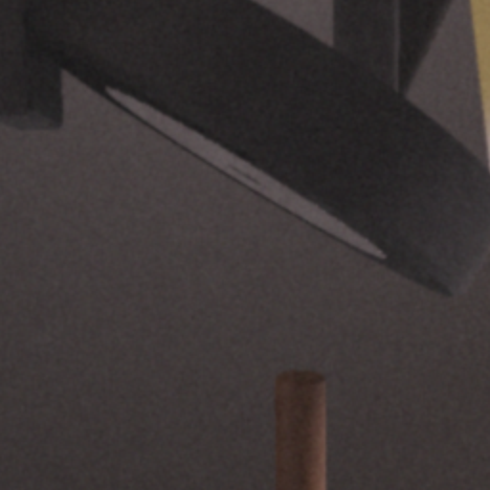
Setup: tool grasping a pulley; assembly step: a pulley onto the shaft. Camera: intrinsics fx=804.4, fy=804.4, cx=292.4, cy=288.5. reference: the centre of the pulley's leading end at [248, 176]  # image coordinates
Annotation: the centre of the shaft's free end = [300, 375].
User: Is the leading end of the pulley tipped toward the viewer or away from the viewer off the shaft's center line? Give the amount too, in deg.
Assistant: Toward, 5°

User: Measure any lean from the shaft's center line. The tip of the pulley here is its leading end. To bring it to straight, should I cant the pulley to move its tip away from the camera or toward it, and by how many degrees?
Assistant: Tip away from the camera, 5°

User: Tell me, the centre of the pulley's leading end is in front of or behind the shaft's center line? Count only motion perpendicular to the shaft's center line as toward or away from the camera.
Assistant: Behind

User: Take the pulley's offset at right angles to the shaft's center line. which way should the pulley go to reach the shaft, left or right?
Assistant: right

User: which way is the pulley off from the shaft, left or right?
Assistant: left

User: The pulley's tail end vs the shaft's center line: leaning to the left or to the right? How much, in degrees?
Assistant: Right, 31°

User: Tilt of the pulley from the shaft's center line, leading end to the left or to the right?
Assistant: Left
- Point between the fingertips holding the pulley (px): [194, 123]
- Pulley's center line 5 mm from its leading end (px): [274, 132]
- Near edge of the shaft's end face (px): [301, 381]
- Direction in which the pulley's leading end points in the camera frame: [-0.51, 0.86, 0.03]
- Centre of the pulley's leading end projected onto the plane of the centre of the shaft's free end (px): [249, 368]
